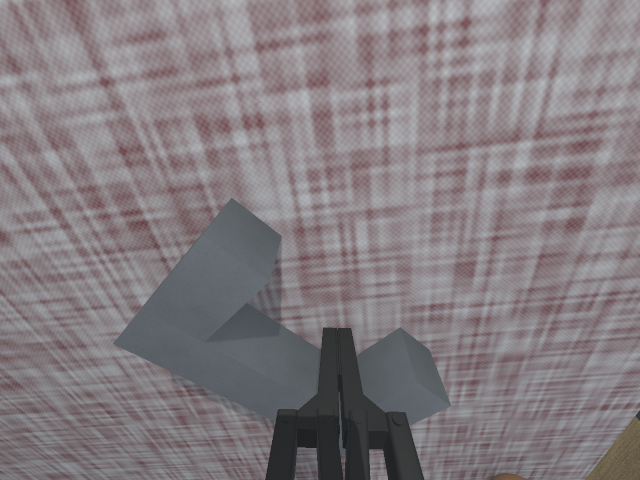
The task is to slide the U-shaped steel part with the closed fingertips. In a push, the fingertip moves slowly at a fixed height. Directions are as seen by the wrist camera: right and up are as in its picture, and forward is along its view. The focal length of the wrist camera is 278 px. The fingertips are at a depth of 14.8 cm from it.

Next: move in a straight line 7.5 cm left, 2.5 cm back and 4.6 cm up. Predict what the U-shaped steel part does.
It slides, and turns counterclockwise by about 10° (seen from above).

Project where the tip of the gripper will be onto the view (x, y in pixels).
(170, 254)

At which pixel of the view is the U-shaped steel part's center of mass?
(287, 355)

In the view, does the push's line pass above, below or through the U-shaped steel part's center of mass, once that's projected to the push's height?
Above it

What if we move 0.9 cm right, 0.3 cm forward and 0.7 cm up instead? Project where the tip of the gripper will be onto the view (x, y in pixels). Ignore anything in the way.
(353, 322)

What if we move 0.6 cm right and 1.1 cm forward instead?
(346, 330)

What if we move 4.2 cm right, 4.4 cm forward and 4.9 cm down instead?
(393, 385)
